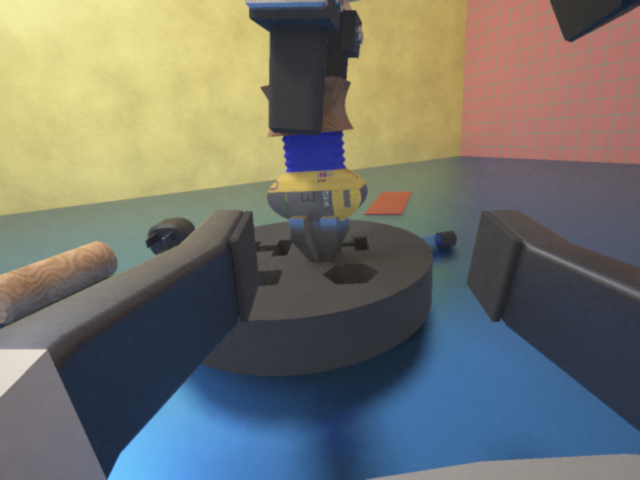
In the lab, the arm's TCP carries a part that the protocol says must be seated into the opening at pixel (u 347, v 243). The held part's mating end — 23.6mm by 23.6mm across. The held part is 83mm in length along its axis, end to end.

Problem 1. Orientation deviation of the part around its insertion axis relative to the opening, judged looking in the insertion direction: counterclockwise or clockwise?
clockwise
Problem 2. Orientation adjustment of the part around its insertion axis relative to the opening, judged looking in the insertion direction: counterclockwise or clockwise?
counterclockwise
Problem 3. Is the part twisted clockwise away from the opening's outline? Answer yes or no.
Yes
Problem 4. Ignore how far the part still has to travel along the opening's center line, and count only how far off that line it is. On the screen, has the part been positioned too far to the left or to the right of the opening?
It has been positioned too far to the left.
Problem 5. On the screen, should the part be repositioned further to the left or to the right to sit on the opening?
It should be repositioned further to the right.
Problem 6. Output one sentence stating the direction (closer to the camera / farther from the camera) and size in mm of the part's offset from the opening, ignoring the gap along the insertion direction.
The part is 22.8 mm closer to the camera.
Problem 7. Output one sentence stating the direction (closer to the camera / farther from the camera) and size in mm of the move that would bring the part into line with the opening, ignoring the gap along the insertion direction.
Move it 22.8 mm farther from the camera.
